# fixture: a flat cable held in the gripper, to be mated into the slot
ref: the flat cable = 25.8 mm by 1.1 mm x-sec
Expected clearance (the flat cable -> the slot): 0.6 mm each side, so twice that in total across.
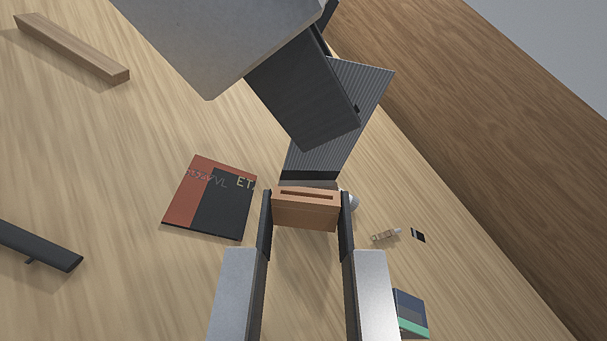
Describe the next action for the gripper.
Swing the flat cable's rear end 14° left and 3° farther from the camera, pivoting on its leading end. Roll it 21° clockwise, as seen from its rear end. Move the flat cable 7.5 mm farther from the camera. Then guide it straight in.
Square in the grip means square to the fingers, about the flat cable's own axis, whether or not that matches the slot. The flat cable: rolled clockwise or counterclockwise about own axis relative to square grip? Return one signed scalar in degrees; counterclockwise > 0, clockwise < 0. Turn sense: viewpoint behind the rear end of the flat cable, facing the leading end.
+21
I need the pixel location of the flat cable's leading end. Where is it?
(306, 185)
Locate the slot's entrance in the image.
(306, 194)
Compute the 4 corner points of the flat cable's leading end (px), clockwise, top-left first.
(277, 184), (331, 184), (332, 186), (278, 186)
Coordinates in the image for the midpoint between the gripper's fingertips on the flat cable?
(331, 130)
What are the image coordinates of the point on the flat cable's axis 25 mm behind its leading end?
(324, 142)
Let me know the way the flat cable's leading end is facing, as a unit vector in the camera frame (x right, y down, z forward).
[-0.26, 0.68, 0.68]
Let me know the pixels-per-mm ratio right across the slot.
1.9
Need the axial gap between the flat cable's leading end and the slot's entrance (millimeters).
14.2
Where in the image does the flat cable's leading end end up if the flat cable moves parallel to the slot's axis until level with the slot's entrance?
(304, 205)
